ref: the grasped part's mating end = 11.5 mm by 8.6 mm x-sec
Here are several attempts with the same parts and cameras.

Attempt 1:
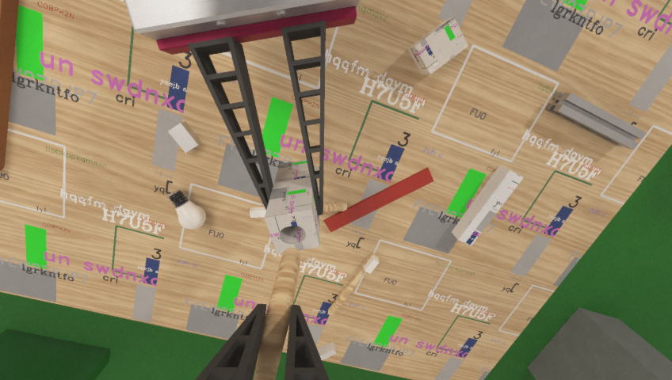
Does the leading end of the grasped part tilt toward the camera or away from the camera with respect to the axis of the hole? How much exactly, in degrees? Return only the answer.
toward, 4°

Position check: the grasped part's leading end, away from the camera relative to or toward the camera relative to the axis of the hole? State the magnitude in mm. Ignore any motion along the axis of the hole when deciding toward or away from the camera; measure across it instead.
away, 3.3 mm

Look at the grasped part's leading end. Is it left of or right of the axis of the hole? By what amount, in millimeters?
right, 1.1 mm

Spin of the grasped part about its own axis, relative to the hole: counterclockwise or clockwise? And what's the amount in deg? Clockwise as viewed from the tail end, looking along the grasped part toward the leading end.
clockwise, 18°

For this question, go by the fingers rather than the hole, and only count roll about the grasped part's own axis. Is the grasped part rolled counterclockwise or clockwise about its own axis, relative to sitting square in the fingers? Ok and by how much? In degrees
clockwise, 2°

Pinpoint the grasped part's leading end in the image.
[292, 250]

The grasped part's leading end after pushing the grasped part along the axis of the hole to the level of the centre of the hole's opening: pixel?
[294, 239]

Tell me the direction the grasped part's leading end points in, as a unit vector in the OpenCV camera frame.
[0.03, -0.53, 0.85]

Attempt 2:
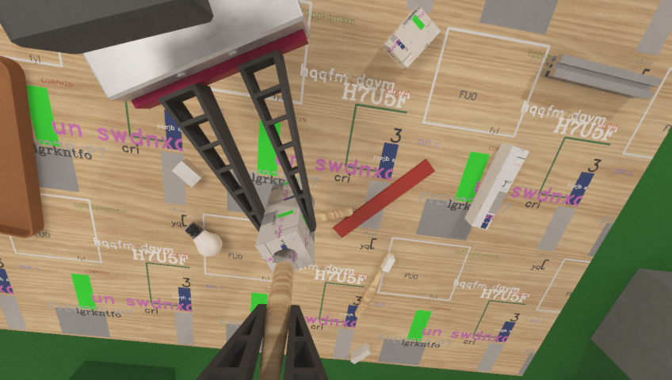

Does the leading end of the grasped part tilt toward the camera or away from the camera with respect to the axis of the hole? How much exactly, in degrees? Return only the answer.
away, 11°

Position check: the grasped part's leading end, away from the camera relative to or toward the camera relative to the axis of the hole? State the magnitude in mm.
toward, 3.6 mm

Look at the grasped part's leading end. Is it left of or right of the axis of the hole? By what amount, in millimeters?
right, 0.1 mm

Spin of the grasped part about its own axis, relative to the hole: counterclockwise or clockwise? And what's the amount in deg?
clockwise, 27°

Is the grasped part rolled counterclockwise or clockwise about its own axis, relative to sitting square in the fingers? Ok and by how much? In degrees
0°

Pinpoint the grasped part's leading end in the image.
[284, 264]

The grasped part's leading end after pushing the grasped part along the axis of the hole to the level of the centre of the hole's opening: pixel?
[286, 252]

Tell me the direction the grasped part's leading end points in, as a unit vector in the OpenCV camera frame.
[-0.10, -0.29, 0.95]

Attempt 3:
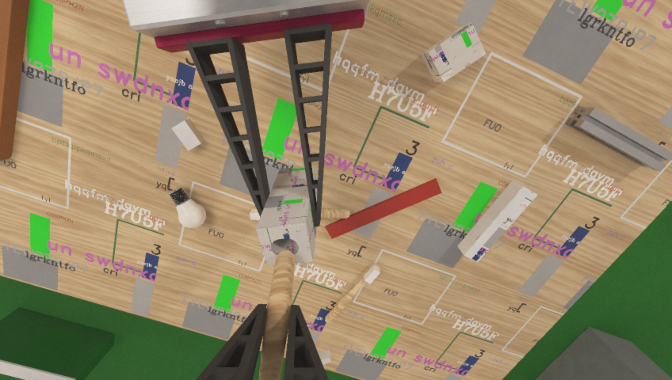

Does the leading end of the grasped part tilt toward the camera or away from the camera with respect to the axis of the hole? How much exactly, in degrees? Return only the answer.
away, 1°

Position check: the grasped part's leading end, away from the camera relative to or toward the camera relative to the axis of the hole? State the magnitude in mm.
away, 4.1 mm

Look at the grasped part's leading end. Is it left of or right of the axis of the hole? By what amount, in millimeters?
right, 1.5 mm

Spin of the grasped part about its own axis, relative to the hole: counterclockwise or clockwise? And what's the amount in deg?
0°

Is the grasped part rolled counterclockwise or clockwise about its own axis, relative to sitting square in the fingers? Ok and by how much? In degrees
counterclockwise, 14°

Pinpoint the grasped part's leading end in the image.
[286, 253]

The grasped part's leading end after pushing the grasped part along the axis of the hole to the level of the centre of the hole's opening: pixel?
[286, 253]

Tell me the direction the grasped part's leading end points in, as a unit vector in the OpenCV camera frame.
[-0.07, -0.48, 0.88]

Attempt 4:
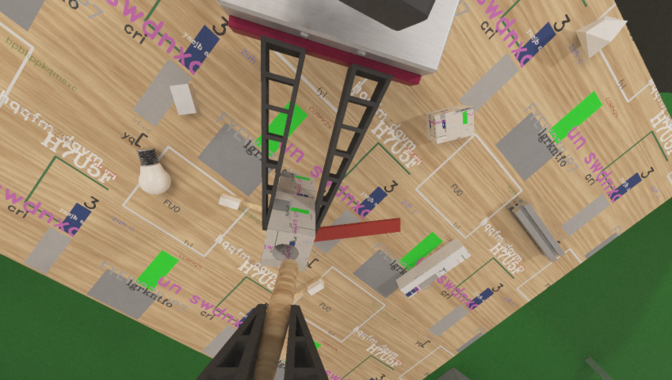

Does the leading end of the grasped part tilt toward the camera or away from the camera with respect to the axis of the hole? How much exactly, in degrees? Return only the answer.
away, 9°

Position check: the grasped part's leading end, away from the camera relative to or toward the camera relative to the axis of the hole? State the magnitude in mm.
away, 3.0 mm

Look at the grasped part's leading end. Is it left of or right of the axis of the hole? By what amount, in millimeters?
right, 4.0 mm

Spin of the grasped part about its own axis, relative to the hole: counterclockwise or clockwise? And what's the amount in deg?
clockwise, 1°

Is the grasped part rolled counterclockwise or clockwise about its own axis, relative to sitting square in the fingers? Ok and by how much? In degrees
clockwise, 10°

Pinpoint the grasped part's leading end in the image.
[290, 262]

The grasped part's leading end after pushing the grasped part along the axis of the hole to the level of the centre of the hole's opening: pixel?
[291, 257]

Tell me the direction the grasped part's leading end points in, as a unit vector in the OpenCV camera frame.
[-0.02, -0.33, 0.95]

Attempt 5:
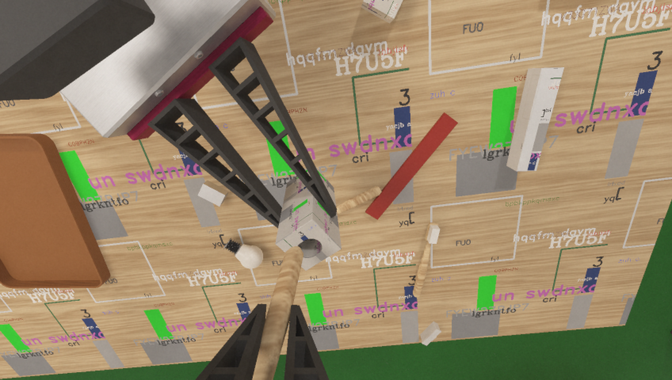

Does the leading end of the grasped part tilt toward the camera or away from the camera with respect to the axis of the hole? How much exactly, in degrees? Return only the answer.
toward, 5°

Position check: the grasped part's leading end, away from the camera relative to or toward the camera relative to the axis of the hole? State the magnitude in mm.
toward, 2.8 mm

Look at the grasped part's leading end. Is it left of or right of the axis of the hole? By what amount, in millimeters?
left, 8.5 mm

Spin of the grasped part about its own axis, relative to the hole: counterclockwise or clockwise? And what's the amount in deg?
clockwise, 14°

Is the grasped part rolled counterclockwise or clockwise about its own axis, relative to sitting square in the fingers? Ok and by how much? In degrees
counterclockwise, 31°

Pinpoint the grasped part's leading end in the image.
[295, 249]

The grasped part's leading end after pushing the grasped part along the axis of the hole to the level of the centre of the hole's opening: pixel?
[295, 244]

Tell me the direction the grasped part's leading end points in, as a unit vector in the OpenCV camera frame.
[0.06, -0.55, 0.83]

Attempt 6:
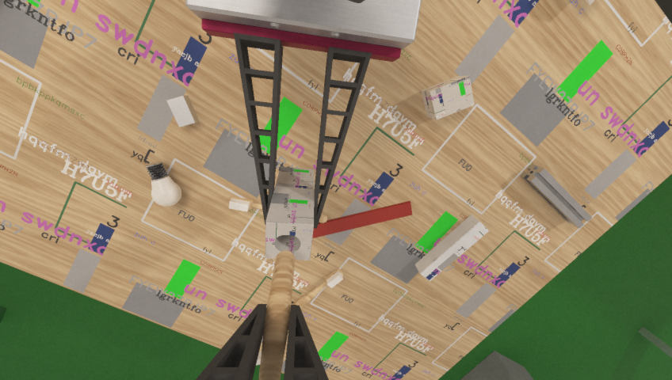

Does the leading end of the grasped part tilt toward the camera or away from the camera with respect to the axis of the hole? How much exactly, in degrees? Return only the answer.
0°

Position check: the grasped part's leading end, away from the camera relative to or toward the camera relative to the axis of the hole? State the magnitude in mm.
0.0 mm

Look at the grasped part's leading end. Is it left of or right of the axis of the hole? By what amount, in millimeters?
0.0 mm

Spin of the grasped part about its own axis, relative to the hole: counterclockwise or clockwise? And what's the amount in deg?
0°

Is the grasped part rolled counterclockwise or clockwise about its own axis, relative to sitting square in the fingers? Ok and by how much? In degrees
0°

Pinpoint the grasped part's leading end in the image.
[286, 253]

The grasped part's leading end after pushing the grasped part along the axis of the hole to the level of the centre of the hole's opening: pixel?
[287, 243]

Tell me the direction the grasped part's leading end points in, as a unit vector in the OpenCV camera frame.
[-0.07, -0.48, 0.88]

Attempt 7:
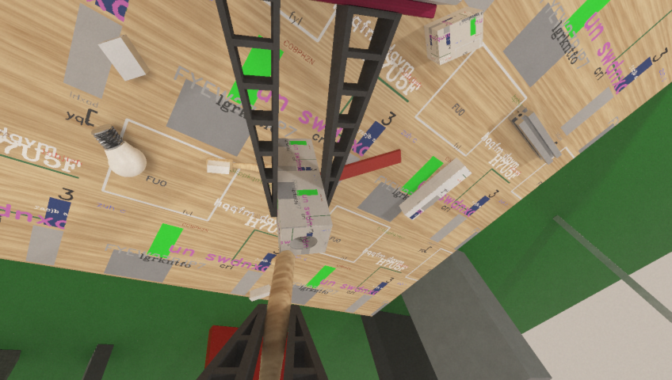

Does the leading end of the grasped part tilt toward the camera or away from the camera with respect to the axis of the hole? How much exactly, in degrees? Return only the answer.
away, 19°

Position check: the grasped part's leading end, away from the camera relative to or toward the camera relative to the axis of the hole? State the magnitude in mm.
away, 7.0 mm

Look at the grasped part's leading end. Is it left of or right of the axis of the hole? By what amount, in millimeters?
left, 11.1 mm

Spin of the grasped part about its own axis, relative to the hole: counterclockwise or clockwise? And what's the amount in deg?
counterclockwise, 22°

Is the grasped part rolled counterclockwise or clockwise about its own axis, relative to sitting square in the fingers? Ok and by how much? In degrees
counterclockwise, 22°

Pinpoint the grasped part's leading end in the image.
[286, 253]

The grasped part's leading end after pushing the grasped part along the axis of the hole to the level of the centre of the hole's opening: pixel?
[286, 252]

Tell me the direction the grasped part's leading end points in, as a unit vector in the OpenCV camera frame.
[-0.07, -0.48, 0.88]

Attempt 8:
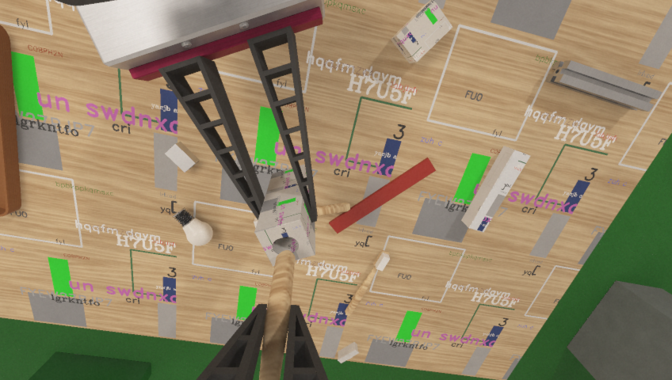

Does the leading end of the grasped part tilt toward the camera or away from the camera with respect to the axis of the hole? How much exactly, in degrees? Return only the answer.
0°

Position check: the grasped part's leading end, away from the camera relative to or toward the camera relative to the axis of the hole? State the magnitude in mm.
away, 0.3 mm

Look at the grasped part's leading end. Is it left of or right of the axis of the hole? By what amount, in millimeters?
right, 1.0 mm

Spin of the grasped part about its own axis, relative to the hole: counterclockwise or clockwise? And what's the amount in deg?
0°

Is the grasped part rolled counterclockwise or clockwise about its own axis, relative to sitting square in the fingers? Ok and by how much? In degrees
counterclockwise, 23°

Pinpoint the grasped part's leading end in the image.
[286, 253]

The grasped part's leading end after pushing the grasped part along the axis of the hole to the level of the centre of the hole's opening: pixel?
[287, 246]

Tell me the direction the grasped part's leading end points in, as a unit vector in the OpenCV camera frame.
[-0.07, -0.48, 0.88]
